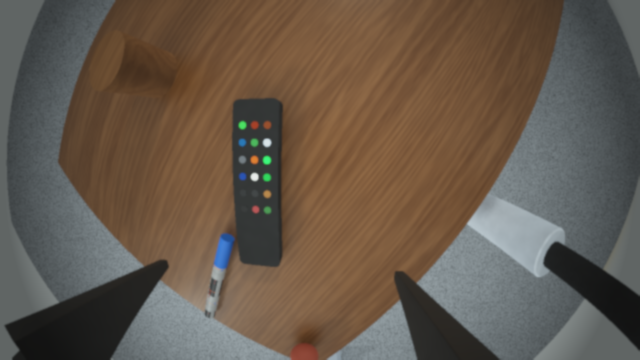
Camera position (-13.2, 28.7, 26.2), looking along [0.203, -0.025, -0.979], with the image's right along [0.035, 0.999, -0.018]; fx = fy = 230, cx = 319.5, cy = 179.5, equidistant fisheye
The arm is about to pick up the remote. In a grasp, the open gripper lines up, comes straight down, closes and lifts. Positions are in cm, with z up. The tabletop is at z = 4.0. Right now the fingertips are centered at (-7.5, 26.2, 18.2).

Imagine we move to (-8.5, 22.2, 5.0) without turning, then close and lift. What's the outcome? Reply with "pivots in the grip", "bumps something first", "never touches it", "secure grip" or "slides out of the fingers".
secure grip
